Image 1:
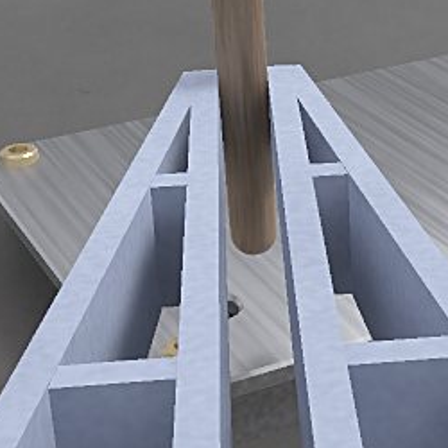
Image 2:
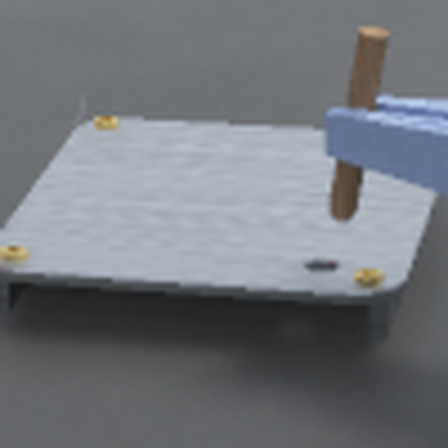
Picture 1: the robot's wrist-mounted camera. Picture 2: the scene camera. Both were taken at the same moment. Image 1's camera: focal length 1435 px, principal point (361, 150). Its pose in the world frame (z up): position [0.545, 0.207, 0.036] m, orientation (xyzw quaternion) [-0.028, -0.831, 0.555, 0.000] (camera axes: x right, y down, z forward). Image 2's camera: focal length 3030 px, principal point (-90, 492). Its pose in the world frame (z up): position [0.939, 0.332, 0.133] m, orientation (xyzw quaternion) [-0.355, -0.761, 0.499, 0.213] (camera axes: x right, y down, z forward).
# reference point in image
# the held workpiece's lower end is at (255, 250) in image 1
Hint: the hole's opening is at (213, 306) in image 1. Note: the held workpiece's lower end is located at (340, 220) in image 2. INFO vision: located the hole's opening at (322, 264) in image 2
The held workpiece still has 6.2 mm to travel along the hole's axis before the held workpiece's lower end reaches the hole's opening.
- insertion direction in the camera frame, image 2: [0.03, 0.91, 0.41]
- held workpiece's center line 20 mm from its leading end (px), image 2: (361, 104)

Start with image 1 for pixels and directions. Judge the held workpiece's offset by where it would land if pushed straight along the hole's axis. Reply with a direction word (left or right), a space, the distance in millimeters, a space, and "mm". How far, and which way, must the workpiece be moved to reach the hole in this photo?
left 4.6 mm

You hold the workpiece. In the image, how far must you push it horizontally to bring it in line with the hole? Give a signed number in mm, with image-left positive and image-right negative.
+4.6 mm

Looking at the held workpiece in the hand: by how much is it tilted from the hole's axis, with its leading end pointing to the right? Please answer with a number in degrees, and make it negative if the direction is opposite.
0
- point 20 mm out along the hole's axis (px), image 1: (198, 123)
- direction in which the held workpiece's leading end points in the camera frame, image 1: [0.02, 0.85, 0.52]

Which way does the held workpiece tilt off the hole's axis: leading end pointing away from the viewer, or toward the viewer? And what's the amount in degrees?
9° away

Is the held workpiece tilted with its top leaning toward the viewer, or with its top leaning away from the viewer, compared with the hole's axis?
toward
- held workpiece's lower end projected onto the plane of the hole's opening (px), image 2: (339, 257)
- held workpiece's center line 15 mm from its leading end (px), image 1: (245, 121)
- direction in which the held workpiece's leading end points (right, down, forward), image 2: [-0.09, 0.86, 0.50]
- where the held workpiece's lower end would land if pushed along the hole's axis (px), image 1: (258, 305)

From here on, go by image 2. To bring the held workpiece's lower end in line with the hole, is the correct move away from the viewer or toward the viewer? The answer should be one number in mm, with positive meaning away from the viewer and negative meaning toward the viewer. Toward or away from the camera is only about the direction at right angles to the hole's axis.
-3.7

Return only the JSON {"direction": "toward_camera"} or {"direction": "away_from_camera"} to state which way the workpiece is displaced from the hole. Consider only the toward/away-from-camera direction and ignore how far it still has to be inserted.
{"direction": "away_from_camera"}
